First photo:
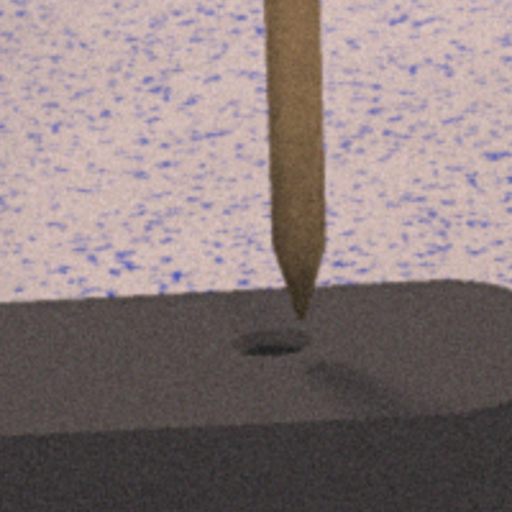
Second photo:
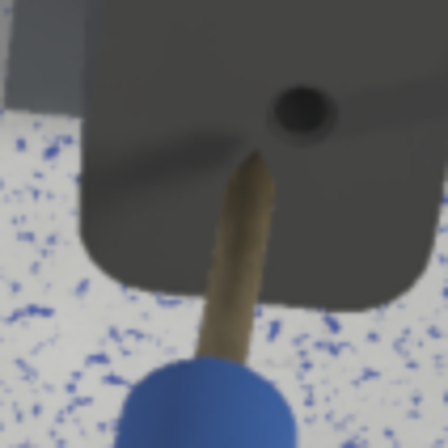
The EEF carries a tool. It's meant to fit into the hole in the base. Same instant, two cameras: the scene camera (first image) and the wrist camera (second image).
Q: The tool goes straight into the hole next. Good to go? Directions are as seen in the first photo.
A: Not yet. Tilt the tool's tail end 7° to the far side, pivoting on its tip. Move the tool 2.2 mm left and 3.7 mm to the far side. Then guide it straight in.
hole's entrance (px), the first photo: (271,342)
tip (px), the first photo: (301,319)
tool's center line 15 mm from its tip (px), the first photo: (295,128)
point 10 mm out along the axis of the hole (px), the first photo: (263,213)
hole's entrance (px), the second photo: (301,115)
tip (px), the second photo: (256,152)
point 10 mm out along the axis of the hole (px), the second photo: (307,172)
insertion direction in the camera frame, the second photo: [-0.02, -0.46, 0.89]
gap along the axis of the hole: 2.9 mm
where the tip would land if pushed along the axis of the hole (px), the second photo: (255,135)
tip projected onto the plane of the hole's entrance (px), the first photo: (303,356)
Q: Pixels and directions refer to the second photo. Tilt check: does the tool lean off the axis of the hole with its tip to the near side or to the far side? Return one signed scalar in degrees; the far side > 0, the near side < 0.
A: 0
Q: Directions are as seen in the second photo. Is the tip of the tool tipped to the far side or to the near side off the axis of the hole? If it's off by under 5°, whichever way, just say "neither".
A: neither
